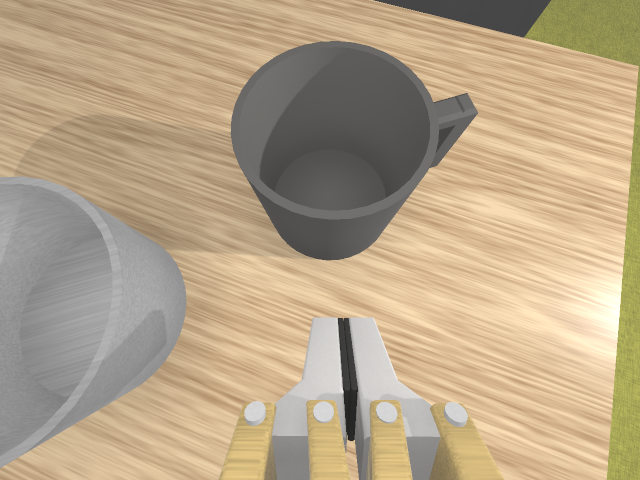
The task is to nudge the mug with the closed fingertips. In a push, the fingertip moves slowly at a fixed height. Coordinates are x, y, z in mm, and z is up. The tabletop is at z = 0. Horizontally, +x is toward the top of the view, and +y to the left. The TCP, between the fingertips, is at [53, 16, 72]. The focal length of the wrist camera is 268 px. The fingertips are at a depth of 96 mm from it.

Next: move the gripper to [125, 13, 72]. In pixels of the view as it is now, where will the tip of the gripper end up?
[344, 162]

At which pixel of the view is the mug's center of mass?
[340, 175]

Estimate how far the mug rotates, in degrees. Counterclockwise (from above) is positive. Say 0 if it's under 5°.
0

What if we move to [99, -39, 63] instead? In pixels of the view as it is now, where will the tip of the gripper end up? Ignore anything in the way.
[466, 226]

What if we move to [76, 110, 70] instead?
[98, 277]

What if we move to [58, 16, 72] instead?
[342, 324]

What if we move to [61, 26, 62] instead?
[314, 317]

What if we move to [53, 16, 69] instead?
[342, 340]

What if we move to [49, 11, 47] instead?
[349, 343]
